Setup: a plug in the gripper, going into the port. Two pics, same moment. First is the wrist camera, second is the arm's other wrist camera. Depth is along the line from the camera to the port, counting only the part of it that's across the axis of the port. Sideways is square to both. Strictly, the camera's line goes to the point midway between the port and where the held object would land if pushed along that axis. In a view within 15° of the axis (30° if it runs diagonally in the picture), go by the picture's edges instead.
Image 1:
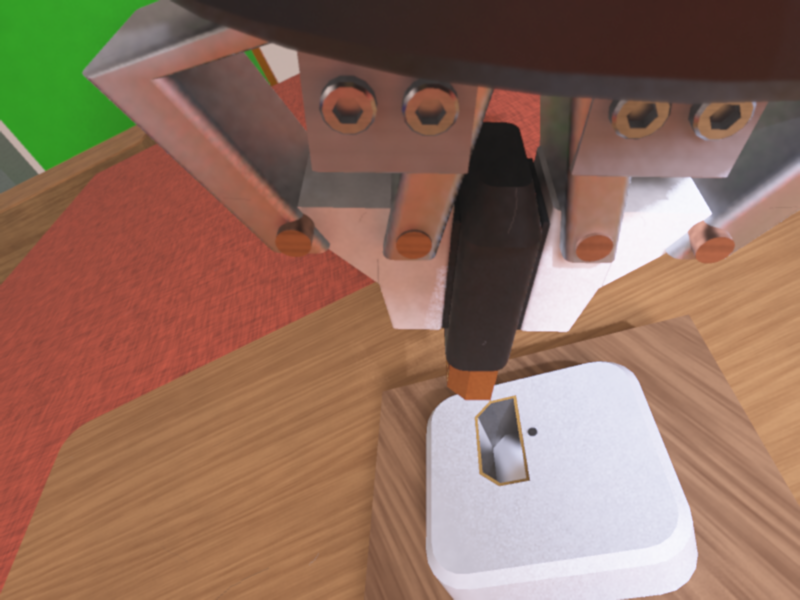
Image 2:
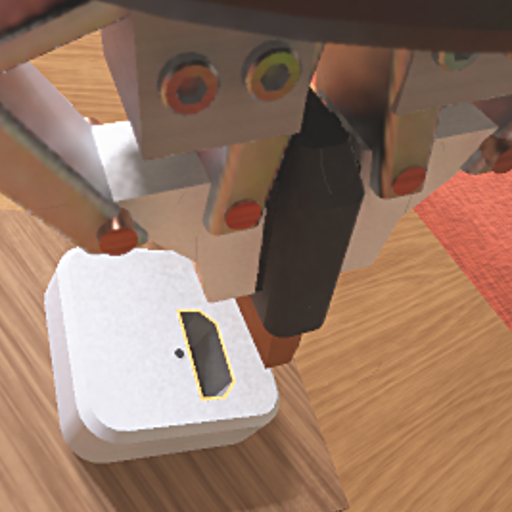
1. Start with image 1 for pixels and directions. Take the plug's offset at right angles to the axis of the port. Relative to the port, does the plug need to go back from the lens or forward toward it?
Forward toward the lens, 4 mm.
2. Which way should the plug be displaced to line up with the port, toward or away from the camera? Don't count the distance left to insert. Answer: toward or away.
toward
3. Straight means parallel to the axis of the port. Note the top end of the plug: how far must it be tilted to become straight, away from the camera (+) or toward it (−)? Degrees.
16°
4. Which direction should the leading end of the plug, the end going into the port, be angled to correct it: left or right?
right
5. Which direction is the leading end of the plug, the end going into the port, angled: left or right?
left
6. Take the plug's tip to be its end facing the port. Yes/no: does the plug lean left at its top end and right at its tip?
no
